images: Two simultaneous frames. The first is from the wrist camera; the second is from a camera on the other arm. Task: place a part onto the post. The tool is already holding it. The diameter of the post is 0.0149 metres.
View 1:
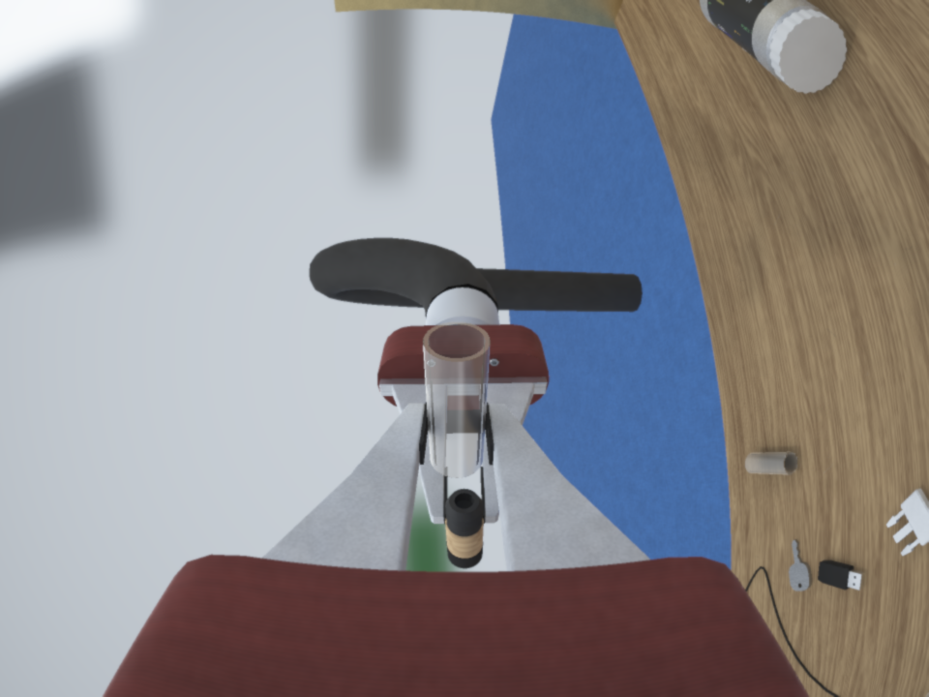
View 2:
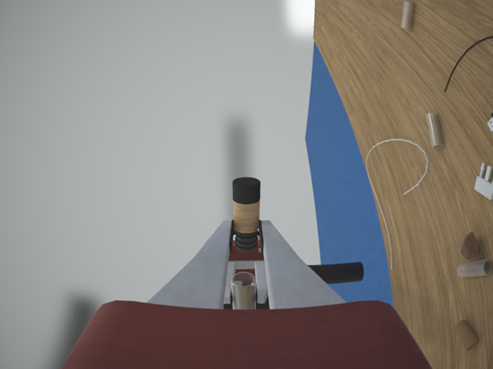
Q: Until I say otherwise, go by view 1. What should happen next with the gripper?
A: Shift the part 2.3 mm right and 0.7 mm to the far side. Then push it straight on.
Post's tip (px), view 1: (464, 500)
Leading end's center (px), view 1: (456, 457)
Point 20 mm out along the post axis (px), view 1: (463, 470)
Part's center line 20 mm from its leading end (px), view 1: (456, 416)
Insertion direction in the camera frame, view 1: [0.01, 0.79, 0.61]
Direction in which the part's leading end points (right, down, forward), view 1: [-0.01, 0.79, 0.61]
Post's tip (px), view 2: (246, 248)
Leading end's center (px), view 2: (243, 279)
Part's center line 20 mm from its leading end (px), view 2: (244, 298)
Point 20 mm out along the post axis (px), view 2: (246, 271)
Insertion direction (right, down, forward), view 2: [0.00, -0.95, -0.32]
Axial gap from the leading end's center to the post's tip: 28.1 mm
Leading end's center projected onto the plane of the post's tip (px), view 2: (243, 247)
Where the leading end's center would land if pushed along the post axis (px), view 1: (458, 502)
